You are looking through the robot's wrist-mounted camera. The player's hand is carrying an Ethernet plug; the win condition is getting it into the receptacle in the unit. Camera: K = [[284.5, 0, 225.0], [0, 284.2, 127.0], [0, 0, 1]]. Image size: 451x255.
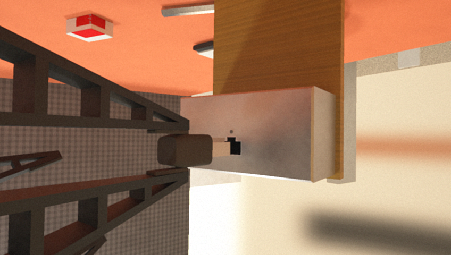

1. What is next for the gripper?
It's lined up and straight, so push it straight in.

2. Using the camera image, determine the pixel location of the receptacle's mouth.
(231, 147)

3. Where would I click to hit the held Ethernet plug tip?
(221, 148)

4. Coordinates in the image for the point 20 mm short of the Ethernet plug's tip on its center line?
(194, 149)

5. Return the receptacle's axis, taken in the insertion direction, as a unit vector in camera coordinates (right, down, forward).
[0.59, 0.03, 0.81]

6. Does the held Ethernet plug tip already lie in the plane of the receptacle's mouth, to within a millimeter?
no

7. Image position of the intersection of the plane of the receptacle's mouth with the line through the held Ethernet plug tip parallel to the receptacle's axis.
(231, 147)

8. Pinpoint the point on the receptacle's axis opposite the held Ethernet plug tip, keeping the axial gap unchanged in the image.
(221, 148)
